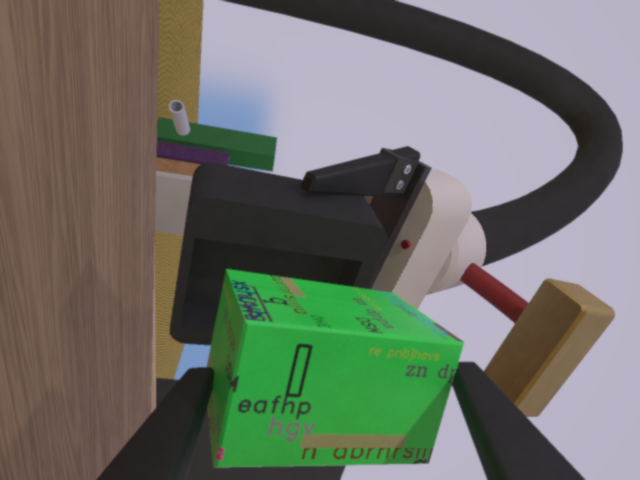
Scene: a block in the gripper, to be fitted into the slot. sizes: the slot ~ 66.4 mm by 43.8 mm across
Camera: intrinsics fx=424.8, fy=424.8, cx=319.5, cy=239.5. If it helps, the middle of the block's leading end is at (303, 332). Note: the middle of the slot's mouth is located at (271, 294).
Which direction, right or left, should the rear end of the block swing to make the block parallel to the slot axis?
left

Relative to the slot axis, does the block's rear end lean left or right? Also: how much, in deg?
9 degrees right

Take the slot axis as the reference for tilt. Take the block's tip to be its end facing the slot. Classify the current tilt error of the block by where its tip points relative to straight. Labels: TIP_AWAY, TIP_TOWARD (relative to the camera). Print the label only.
TIP_AWAY

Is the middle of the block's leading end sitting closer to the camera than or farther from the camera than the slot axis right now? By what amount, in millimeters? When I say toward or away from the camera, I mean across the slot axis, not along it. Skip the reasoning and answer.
8.7 mm closer

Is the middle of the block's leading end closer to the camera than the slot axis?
yes

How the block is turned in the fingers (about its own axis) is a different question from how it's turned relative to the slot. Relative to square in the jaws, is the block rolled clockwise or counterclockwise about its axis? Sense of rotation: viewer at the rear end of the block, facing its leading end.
clockwise

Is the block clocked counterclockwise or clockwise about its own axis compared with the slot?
clockwise

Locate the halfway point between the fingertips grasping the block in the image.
(331, 371)

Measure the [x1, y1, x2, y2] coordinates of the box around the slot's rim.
[179, 237, 362, 339]

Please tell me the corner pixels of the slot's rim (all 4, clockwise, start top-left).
(194, 237), (362, 261), (331, 339), (179, 327)

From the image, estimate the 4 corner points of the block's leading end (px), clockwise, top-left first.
(228, 271), (389, 293), (366, 383), (207, 374)

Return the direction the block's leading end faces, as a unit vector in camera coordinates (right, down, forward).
[-0.30, -0.21, 0.93]

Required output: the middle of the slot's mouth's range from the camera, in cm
17.6 cm

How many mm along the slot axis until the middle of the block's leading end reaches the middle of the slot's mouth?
32.9 mm

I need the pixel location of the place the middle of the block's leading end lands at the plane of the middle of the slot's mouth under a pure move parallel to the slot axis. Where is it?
(290, 273)

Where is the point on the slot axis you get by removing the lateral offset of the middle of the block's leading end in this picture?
(279, 355)
